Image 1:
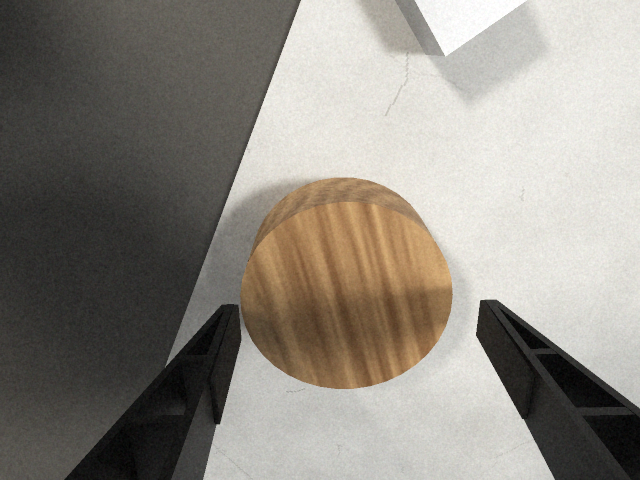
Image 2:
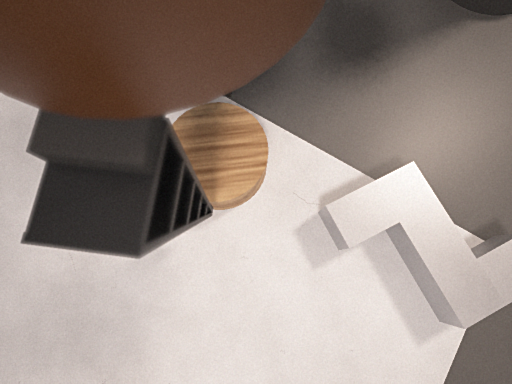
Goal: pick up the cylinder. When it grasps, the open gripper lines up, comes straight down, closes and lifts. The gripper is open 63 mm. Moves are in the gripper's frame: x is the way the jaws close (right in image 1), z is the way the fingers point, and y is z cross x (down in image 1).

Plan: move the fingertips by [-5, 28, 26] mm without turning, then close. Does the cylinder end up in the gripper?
No.

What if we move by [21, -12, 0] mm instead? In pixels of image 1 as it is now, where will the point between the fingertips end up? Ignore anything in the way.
[442, 276]

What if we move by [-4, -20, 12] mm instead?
[340, 232]

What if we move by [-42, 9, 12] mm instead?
[212, 327]

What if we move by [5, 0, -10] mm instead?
[381, 340]
